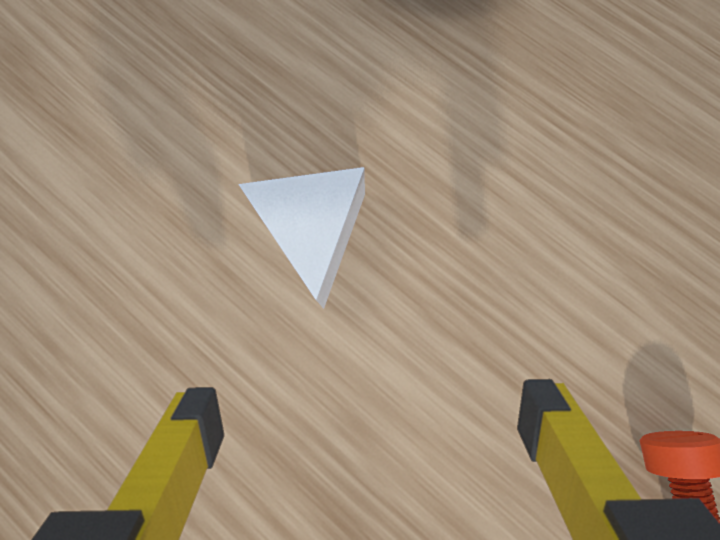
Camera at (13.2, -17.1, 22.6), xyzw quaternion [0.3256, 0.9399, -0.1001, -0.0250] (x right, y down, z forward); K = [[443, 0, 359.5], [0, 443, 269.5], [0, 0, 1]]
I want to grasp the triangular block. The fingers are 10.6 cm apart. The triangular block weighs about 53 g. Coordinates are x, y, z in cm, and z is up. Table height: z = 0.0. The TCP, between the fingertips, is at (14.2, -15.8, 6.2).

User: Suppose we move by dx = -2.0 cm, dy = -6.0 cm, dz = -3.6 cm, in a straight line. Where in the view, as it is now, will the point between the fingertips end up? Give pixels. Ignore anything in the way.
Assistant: (322, 266)

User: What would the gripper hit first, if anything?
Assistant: Nothing

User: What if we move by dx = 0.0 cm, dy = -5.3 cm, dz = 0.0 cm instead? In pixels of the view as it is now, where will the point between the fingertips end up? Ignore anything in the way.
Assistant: (281, 292)

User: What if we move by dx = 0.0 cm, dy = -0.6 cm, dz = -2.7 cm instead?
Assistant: (360, 390)

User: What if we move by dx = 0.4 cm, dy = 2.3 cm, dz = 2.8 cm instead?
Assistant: (409, 496)

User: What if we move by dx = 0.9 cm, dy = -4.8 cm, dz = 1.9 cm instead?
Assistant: (257, 311)

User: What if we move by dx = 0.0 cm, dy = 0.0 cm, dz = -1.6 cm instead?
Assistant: (369, 404)

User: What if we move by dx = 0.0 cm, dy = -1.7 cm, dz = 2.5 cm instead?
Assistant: (334, 370)
